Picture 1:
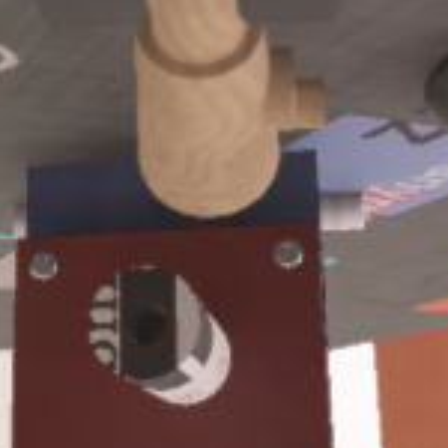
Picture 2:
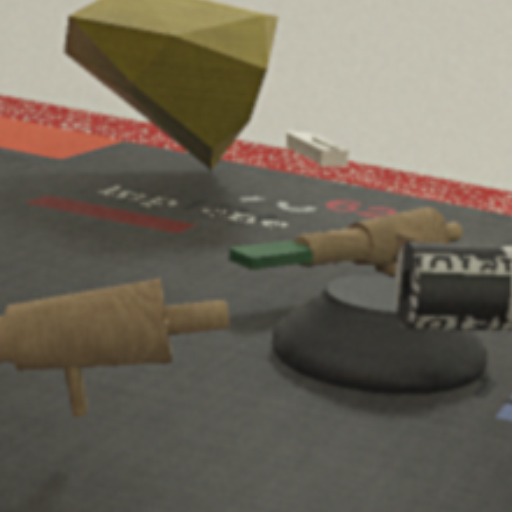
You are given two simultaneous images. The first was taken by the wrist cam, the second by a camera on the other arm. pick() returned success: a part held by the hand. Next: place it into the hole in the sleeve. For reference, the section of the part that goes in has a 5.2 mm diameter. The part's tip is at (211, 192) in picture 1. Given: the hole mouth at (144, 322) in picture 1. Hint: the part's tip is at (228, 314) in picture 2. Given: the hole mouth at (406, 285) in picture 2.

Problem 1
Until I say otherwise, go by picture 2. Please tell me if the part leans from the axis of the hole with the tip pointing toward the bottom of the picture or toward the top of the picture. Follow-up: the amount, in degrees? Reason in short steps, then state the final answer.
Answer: Tip at (228, 314)
30 mm back along its center line: (51, 333)
If it were straight, that would be at (49, 309)
The difference has a component of 24.4 px toward the bottom of the picture
At about 5.83 px/mm, that's 24.4 / 5.83 = 4.2 mm
Its rear end leans asin(4.2 / 30) = 8° that way, so its tip points toward the top of the picture
So: Up, 8°
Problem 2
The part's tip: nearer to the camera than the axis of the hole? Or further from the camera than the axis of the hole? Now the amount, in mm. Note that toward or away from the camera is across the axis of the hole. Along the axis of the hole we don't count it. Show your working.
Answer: Picture 2: tip at (228, 314), hole at (406, 285)
Picture 1: tip at (211, 192), hole at (144, 322)
Let g be the gap along the axis, d the offset away from picture 2's camera, and s the offset downward in picture 2
s ≈ 5.9 mm
In picture 2 it looks 31.5 mm out along the axis: 0.96 g + 0.27 d = 31.5
In picture 1 it looks -16.0 mm across the axis (down is positive): -0.86 d - 0.51 s = -16.0
Solving: g = 28.6 mm, d = 15.1 mm
So: Further, 15.1 mm
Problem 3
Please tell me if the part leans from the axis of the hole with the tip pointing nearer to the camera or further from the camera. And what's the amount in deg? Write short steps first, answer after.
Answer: If it were straight, the part would be seen about 81° from end-on
It's seen about 89° from end-on
Its rear end leans 89 - 81 = 8° further from the camera, so its tip points nearer to the camera
So: Nearer, 8°
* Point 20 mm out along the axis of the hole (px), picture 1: (116, 299)
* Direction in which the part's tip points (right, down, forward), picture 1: [0.03, 0.51, 0.86]
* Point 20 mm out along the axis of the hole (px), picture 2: (293, 281)
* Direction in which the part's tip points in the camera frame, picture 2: [0.96, -0.14, 0.25]
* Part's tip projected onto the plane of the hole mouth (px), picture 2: (383, 317)
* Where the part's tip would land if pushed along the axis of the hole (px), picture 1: (234, 242)
